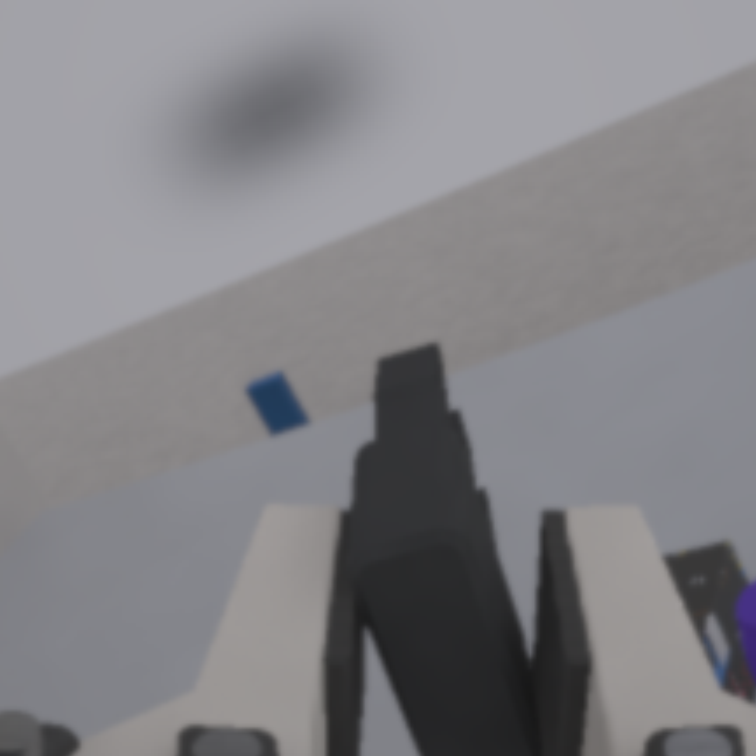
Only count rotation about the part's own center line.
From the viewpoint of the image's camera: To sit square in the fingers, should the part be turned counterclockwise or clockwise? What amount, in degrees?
17.3 deg clockwise
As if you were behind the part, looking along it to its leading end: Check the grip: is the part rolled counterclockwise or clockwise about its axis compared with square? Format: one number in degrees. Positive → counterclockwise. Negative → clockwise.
17.3
